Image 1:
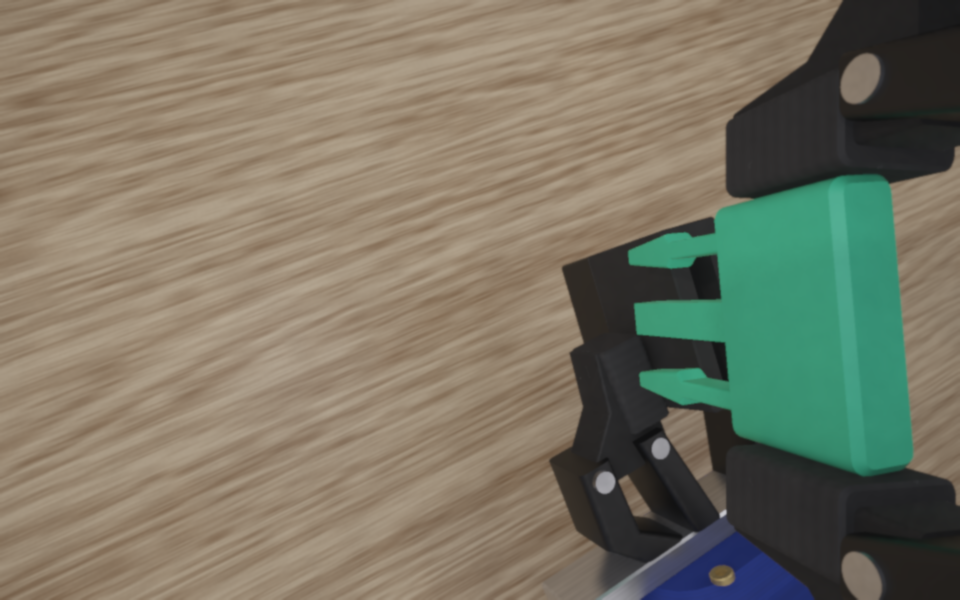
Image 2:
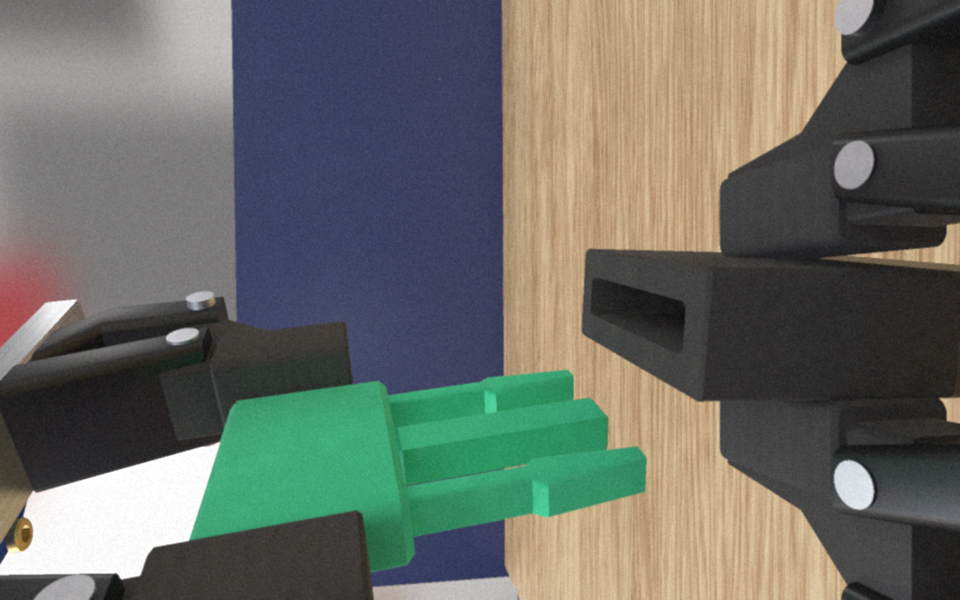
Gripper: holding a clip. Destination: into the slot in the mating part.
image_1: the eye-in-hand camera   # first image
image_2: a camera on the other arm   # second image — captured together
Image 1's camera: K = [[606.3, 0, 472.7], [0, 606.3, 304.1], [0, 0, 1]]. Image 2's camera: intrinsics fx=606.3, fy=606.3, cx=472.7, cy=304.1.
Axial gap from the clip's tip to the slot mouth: 0.0015 m
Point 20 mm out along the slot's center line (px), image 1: [794, 302]
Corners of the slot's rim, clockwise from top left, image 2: [592, 276], [686, 302], [682, 356], [590, 313]
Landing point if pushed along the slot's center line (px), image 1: [642, 318]
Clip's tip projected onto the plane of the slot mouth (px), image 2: [611, 422]
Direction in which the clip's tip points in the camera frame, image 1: [-0.22, 0.00, 0.98]
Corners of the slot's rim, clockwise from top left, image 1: [682, 245], [705, 238], [747, 378], [724, 387]
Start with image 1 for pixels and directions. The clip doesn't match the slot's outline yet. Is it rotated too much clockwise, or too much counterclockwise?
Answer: It's rotated too much clockwise.
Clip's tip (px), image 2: [600, 422]
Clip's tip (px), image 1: [646, 317]
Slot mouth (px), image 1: [715, 312]
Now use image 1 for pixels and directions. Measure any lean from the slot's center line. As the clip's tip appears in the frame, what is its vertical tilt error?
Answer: Tip tilted up
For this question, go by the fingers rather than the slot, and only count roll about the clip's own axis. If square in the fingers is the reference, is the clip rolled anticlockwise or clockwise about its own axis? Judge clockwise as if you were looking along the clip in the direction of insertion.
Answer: Anticlockwise
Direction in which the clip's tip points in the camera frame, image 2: [0.97, -0.12, 0.19]
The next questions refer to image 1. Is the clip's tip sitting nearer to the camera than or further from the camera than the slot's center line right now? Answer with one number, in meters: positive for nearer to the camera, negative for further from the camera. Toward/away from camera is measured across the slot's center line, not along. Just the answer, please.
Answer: 0.0171
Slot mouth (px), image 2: [629, 309]
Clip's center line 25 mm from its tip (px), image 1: [728, 320]
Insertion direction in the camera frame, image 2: [0.99, 0.01, 0.15]
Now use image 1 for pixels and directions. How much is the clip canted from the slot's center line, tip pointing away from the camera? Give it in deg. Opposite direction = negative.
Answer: 6.2
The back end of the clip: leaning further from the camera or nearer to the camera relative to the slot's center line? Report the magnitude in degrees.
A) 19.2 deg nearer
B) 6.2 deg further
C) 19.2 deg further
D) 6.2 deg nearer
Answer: D
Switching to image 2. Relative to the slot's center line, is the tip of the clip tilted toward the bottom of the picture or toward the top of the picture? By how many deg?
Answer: Up, 7.6 deg
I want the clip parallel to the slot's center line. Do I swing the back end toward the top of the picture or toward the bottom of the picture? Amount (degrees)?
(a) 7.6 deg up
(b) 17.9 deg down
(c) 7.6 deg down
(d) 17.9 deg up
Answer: a
